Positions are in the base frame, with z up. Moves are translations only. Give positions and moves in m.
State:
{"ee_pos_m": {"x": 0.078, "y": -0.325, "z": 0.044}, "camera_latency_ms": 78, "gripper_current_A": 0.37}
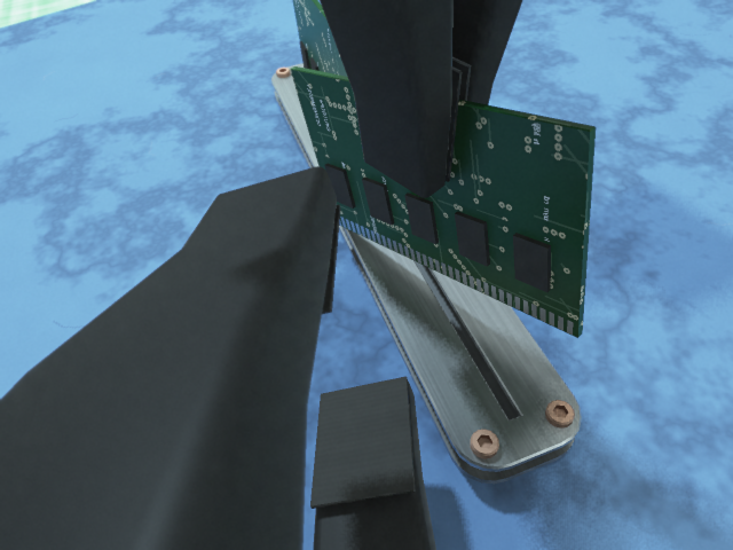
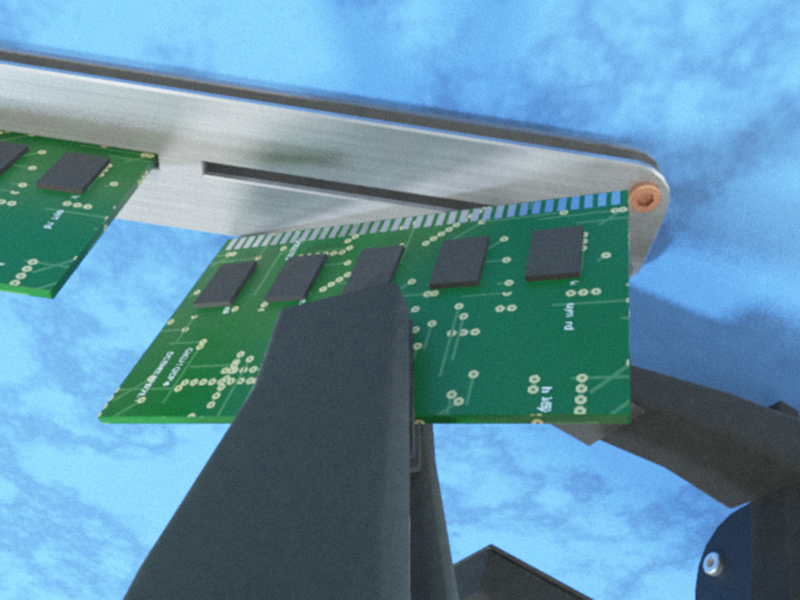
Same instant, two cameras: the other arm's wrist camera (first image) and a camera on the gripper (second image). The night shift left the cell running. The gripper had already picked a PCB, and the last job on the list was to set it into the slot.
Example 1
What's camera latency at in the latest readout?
78 ms
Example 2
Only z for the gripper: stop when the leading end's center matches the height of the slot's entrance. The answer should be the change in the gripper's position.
{"x": 0.000, "y": 0.000, "z": -0.007}
